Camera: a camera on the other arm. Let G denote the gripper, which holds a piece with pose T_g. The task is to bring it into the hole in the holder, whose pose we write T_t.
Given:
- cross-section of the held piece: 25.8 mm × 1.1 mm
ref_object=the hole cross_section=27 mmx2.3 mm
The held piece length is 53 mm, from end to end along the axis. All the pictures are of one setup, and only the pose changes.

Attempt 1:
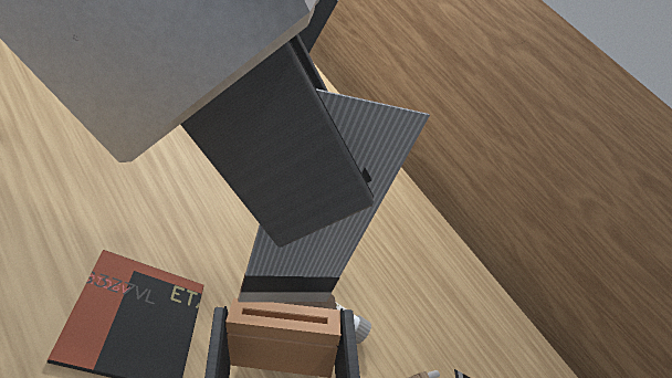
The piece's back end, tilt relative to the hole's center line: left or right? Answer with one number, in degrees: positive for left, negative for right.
-13.6
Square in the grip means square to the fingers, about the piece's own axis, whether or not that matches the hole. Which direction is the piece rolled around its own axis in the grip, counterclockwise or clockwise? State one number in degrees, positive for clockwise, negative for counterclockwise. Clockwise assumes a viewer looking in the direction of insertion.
-21.1
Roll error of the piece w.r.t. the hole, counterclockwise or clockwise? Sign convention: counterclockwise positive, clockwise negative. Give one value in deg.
21.1
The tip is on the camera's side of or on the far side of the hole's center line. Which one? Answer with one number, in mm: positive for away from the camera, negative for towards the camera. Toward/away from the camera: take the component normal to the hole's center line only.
-8
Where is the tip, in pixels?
(283, 300)
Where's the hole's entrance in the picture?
(284, 315)

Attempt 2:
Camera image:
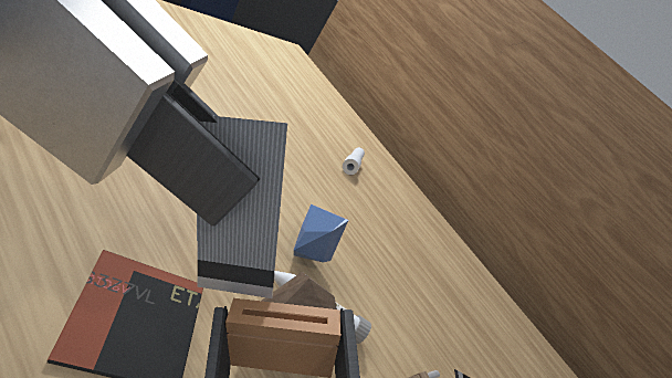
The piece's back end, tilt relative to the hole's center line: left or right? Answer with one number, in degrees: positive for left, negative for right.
-3.9
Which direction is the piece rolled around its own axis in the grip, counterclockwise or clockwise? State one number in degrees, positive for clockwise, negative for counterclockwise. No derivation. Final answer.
0.0
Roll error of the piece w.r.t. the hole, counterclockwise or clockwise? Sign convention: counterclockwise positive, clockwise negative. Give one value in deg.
-3.5
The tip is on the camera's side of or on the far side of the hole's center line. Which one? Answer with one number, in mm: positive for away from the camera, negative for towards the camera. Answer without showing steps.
11
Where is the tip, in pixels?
(234, 292)
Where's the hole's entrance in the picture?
(284, 315)
